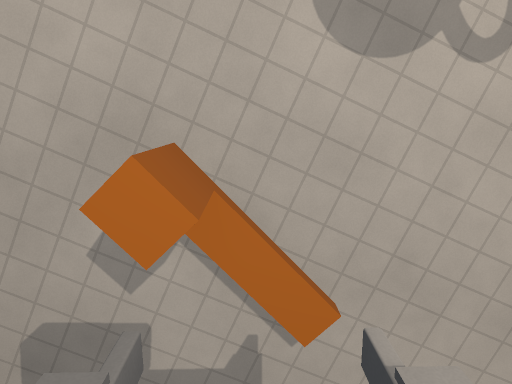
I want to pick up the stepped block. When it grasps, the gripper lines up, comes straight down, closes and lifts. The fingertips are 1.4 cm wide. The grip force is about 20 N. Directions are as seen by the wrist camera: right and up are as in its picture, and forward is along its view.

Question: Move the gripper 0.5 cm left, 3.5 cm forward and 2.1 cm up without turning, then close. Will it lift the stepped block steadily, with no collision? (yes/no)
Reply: no
